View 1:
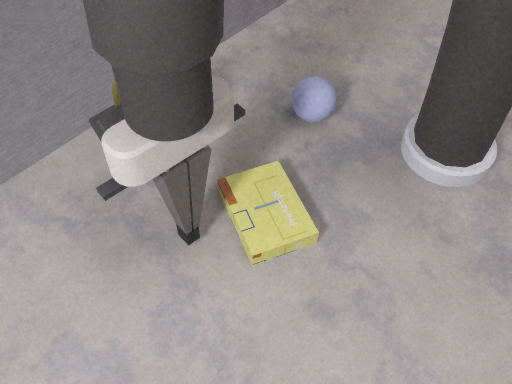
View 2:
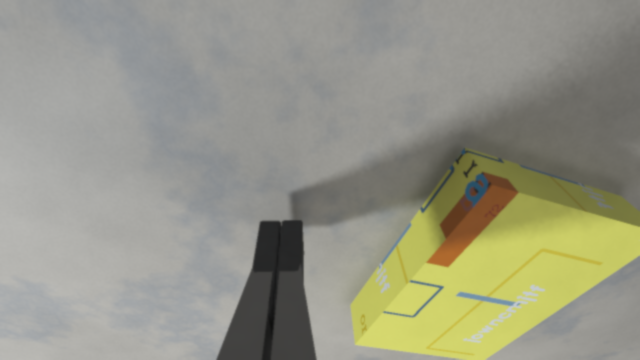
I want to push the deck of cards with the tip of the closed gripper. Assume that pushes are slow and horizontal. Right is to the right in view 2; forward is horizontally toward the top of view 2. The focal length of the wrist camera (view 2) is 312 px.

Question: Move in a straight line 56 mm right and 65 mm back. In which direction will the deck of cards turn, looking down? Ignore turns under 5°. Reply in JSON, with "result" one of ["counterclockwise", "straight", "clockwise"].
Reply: {"result": "counterclockwise"}
